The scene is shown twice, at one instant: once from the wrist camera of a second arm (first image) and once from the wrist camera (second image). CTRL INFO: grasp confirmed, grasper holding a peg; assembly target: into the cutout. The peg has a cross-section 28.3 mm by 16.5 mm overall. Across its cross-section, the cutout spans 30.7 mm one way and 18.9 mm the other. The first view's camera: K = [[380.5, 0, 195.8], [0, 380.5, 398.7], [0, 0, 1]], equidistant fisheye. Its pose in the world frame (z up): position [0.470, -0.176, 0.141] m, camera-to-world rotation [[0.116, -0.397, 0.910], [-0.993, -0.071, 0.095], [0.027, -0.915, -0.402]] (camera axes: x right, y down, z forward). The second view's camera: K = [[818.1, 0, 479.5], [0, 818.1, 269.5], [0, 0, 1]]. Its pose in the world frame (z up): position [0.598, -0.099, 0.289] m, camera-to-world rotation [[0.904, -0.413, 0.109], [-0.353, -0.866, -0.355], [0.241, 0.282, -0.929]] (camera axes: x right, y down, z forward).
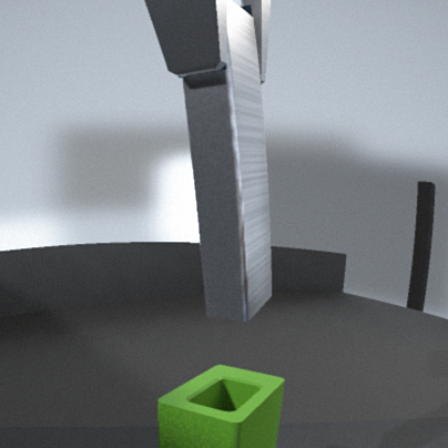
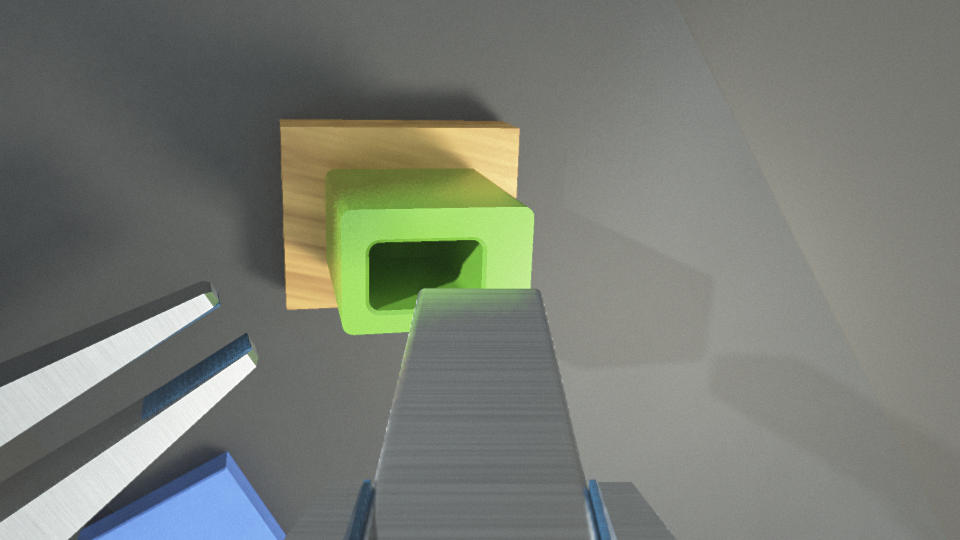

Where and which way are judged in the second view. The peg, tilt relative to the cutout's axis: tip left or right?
Right
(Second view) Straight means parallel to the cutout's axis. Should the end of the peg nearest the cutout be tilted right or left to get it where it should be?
left
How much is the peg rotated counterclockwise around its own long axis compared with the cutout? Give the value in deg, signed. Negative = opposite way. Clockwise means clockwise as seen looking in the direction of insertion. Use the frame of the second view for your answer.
2.0
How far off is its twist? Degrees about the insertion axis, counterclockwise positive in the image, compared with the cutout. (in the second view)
+2.0
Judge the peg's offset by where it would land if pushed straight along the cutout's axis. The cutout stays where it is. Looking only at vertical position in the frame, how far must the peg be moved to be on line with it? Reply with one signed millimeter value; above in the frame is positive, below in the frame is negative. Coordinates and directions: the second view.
+1.3 mm
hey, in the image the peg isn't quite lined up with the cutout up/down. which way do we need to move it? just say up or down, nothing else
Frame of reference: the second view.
up
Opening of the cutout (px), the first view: [226, 392]
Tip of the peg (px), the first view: [240, 304]
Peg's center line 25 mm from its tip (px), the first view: [237, 240]
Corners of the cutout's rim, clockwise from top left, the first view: [185, 399], [222, 376], [262, 385], [231, 412]
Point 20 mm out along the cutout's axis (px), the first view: [229, 342]
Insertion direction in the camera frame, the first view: [-0.03, 0.92, 0.40]
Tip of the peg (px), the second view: [479, 322]
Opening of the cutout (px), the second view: [427, 276]
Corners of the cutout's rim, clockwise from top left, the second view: [369, 243], [484, 240], [481, 307], [369, 312]
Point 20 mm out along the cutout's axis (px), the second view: [441, 300]
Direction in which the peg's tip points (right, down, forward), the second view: [0.00, -0.28, 0.96]
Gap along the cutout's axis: 34.0 mm
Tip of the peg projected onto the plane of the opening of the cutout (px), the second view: [449, 279]
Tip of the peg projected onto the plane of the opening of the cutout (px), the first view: [235, 387]
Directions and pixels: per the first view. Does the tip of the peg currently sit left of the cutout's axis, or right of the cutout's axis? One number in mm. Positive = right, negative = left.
3.5
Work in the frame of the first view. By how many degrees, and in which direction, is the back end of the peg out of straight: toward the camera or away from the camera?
12.7°, toward the camera
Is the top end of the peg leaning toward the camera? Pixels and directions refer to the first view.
Yes
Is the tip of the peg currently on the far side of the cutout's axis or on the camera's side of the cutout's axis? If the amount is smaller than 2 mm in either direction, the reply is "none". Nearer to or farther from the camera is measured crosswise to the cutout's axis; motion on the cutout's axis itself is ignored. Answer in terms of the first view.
Far side
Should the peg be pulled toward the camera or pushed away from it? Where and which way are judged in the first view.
pulled
